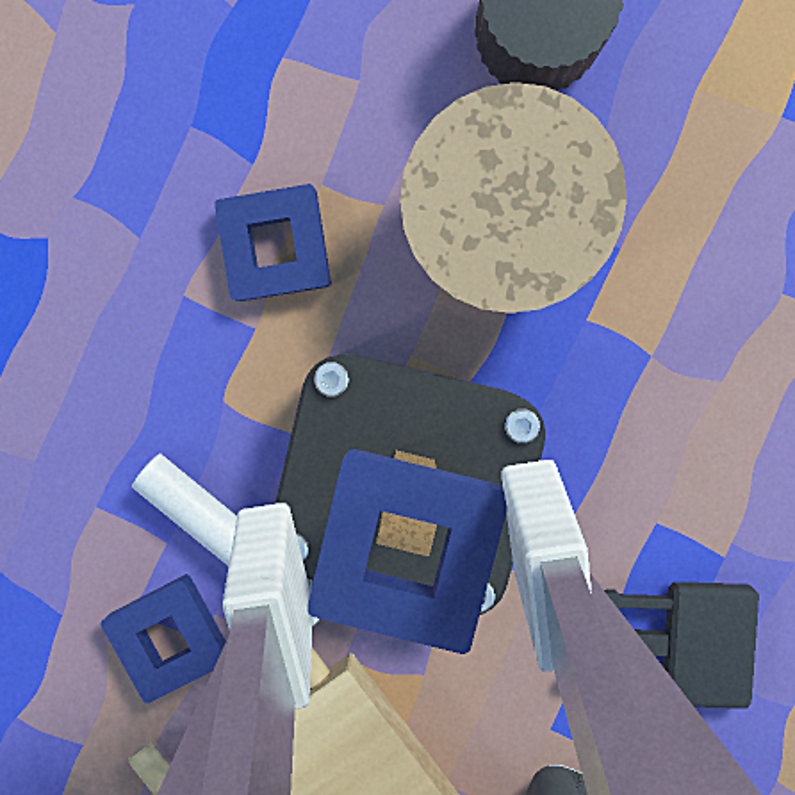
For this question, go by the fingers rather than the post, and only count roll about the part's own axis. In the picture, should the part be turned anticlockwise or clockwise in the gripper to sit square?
anticlockwise
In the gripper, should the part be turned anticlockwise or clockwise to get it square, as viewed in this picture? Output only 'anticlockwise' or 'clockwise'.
anticlockwise
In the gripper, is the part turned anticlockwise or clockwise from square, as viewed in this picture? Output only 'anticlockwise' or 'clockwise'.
clockwise
